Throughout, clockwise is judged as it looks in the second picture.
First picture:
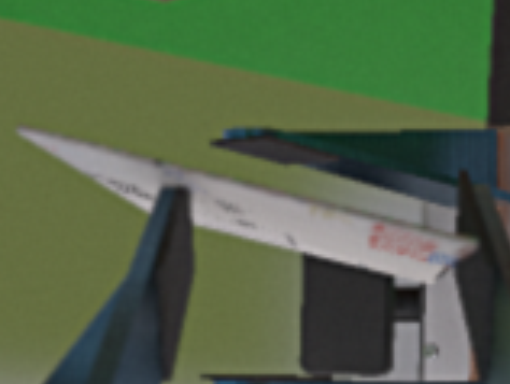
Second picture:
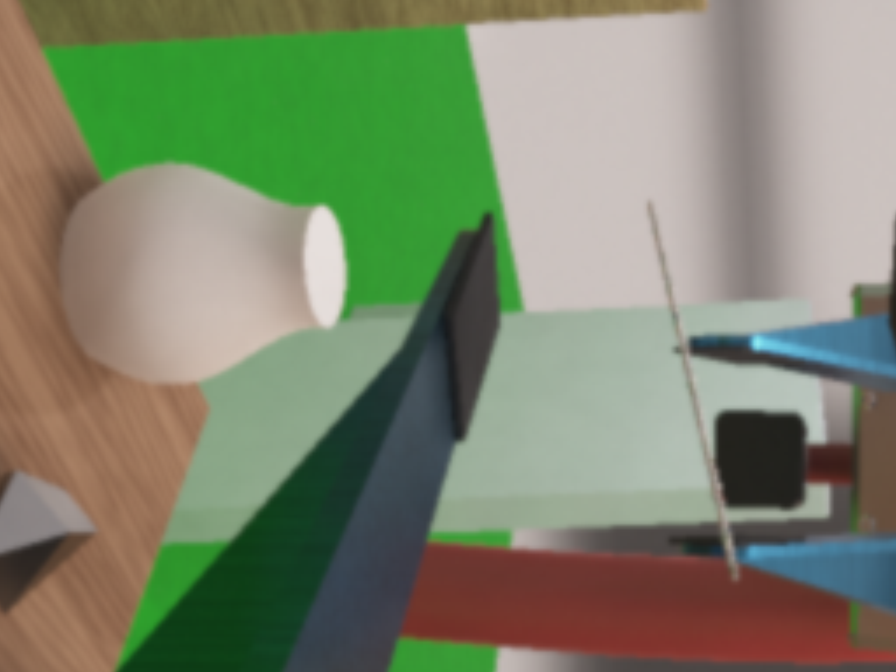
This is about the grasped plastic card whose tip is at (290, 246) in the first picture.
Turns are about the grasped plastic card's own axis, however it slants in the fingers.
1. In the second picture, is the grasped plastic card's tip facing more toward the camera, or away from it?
toward
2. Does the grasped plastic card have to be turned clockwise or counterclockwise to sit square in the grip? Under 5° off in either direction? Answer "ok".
clockwise
